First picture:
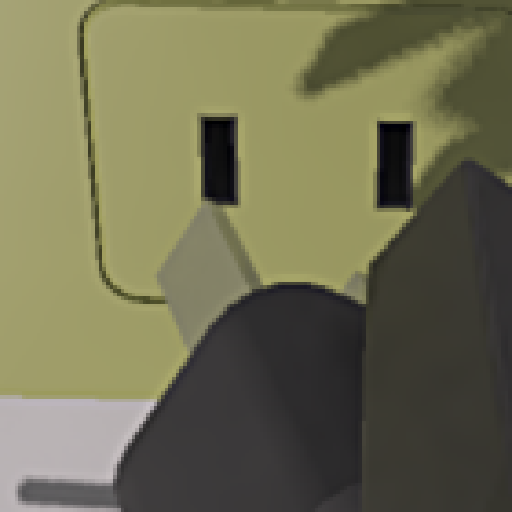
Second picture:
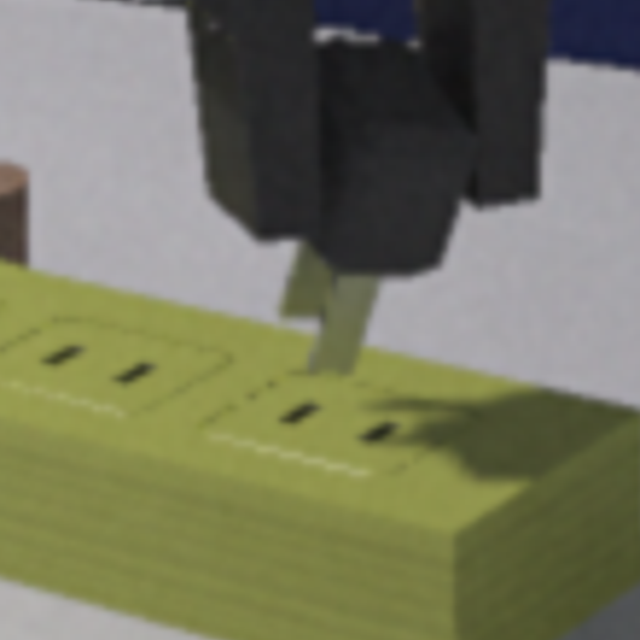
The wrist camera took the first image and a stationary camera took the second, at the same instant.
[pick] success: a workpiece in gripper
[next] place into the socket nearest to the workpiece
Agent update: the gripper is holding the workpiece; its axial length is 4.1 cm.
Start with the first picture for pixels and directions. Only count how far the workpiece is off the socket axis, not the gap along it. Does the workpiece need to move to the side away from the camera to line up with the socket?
No

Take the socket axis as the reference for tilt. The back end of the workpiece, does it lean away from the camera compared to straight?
No

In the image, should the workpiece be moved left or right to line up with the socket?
Right

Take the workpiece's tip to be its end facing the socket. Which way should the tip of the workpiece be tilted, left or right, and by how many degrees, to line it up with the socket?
Right, 18.9 degrees

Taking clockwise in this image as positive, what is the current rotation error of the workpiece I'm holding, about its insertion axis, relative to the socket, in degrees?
+35.2°

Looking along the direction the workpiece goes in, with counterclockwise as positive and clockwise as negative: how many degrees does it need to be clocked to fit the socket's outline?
35.2°
